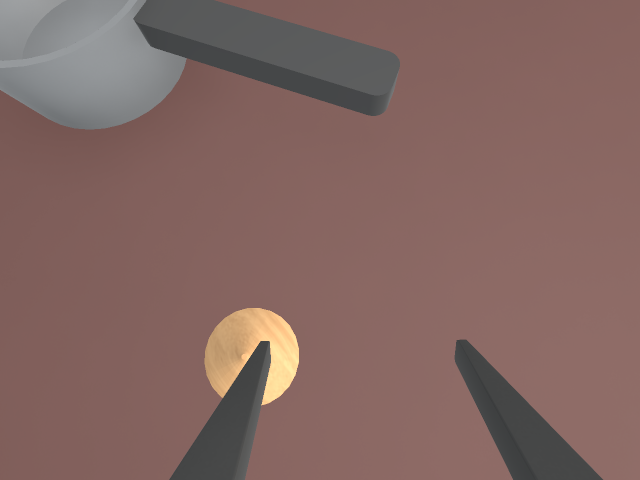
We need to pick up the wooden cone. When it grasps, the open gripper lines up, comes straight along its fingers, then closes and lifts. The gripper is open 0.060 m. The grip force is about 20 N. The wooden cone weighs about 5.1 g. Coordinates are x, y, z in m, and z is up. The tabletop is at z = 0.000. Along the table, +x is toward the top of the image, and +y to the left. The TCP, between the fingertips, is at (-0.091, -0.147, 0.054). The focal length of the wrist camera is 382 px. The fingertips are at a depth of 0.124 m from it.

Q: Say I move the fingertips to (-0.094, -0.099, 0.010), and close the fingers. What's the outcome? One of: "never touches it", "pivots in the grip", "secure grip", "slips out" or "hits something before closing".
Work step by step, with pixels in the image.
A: Open fingertips: (176, 357) and (312, 356)
Their height above the table: 0.010 m
Way in: clear.
The fingers overlap it by 0.005 m from their tips.
They meet a corner or a slope.
That's too steep for friction to hold.
Answer: slips out

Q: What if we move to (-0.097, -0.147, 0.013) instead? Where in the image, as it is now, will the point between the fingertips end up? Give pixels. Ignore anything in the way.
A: (355, 364)

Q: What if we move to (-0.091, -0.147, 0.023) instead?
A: (356, 348)
